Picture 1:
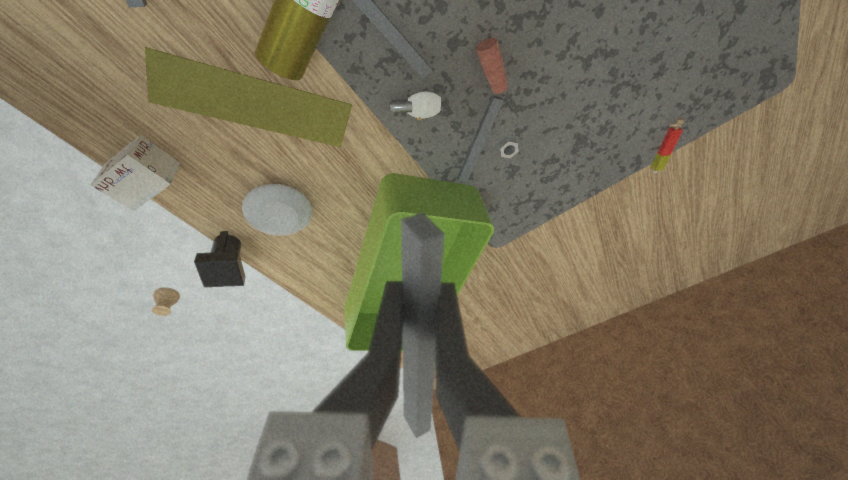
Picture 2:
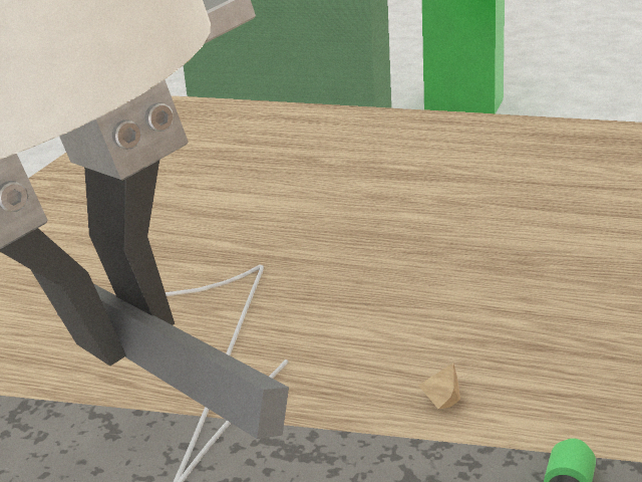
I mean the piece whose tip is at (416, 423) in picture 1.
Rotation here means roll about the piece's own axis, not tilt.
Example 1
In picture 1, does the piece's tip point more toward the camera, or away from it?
Away
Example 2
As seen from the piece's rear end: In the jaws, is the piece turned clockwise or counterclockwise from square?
Counterclockwise
